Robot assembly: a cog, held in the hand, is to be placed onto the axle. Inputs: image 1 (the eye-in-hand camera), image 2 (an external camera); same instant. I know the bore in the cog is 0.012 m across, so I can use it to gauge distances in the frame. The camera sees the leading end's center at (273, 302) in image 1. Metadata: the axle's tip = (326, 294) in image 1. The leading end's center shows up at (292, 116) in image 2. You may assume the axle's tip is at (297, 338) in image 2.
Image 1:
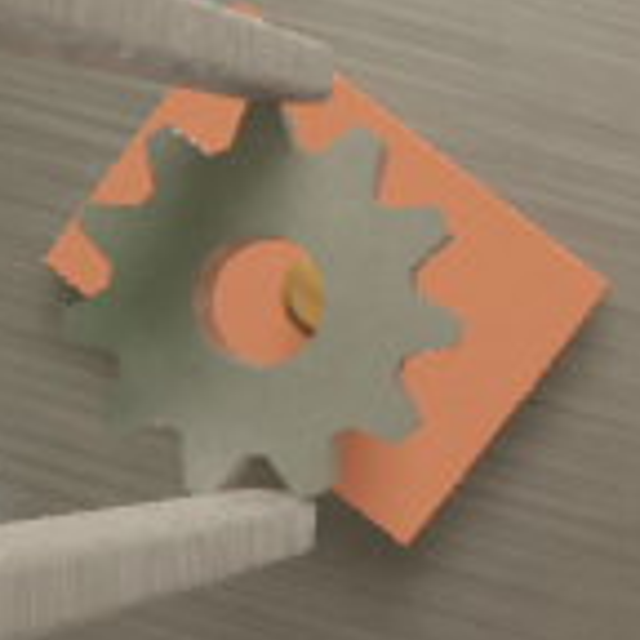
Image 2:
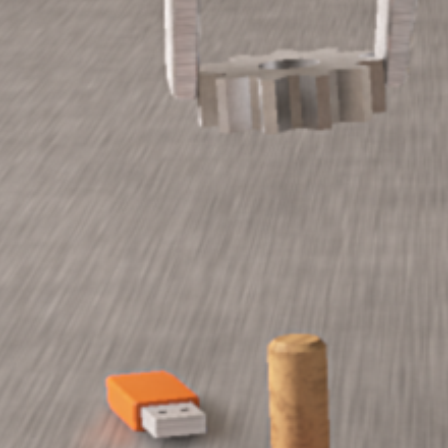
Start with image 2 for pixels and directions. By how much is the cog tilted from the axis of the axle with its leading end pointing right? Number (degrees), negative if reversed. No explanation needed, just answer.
+2
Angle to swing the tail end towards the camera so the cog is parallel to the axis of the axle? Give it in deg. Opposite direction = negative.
-1
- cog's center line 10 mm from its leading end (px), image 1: (258, 299)
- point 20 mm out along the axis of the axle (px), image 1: (308, 295)
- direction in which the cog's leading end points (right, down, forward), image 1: [0.10, 0.03, 0.99]
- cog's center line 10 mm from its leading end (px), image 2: (288, 65)
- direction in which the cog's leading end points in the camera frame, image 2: [0.09, 0.98, 0.20]
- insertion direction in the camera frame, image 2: [0.05, 0.98, 0.18]
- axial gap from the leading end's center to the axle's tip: 44.8 mm
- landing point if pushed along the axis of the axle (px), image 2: (300, 339)
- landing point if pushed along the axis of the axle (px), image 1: (321, 298)
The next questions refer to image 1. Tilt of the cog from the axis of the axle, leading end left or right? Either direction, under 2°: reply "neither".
neither
